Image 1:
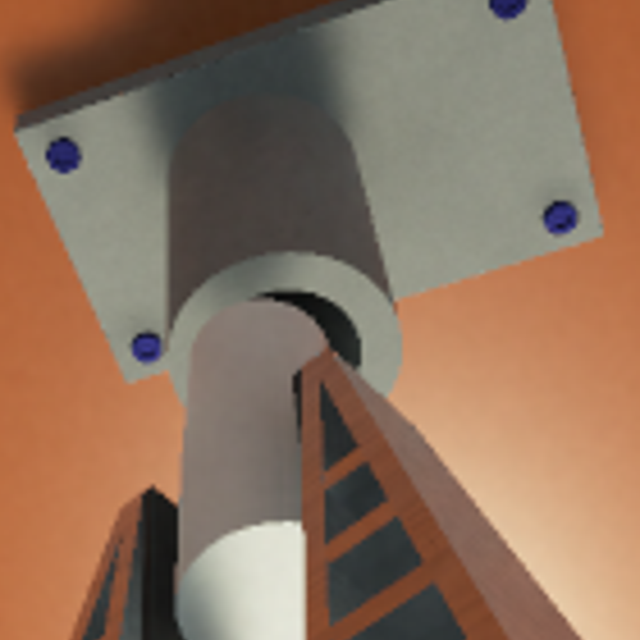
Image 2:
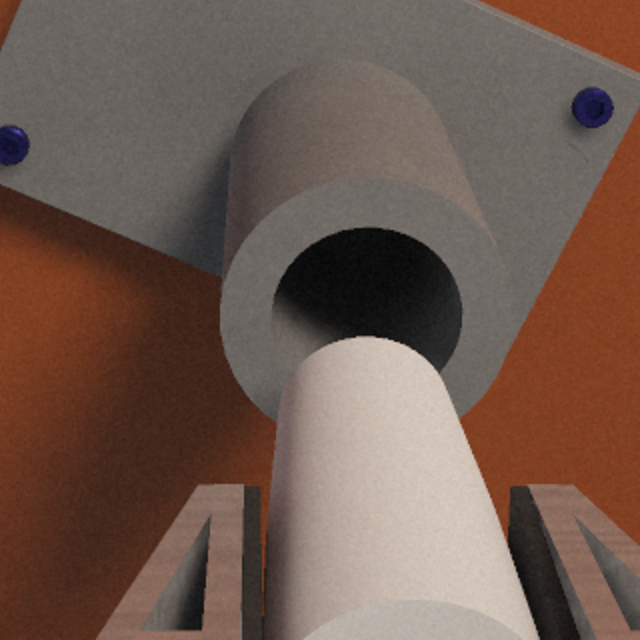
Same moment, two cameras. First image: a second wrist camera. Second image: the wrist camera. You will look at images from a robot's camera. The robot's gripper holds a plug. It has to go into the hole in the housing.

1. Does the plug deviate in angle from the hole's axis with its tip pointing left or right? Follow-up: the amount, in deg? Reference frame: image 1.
0 degrees
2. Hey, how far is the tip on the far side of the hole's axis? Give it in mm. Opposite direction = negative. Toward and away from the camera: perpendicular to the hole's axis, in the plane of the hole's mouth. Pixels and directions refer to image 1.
-5.1
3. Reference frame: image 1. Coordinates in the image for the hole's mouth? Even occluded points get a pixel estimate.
(284, 356)
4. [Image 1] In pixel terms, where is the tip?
(259, 360)
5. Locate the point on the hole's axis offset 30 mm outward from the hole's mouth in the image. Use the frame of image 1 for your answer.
(305, 514)
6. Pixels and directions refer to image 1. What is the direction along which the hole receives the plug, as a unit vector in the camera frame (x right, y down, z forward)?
[0.03, -0.56, 0.83]
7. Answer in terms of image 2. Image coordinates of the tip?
(364, 416)
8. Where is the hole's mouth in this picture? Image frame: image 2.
(366, 317)
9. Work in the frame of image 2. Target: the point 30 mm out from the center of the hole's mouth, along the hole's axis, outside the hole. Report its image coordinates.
(395, 481)
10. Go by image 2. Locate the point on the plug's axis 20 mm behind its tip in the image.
(382, 541)
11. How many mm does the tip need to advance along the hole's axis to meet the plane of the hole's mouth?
8.3 mm
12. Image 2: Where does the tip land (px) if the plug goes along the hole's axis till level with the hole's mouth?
(358, 375)
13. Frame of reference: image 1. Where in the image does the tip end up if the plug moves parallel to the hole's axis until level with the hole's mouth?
(255, 322)
